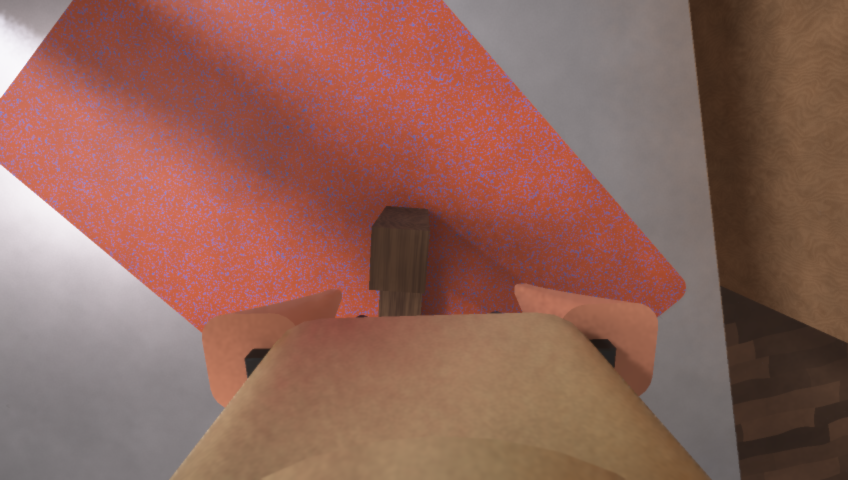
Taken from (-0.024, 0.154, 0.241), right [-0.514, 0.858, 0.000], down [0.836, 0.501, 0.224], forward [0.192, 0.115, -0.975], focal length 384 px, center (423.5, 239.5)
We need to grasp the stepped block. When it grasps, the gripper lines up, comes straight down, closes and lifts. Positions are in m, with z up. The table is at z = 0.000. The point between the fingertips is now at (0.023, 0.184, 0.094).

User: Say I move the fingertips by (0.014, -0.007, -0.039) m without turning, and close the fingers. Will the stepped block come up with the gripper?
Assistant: Yes.

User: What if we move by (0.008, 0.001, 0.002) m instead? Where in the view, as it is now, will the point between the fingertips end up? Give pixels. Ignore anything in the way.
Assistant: (420, 311)
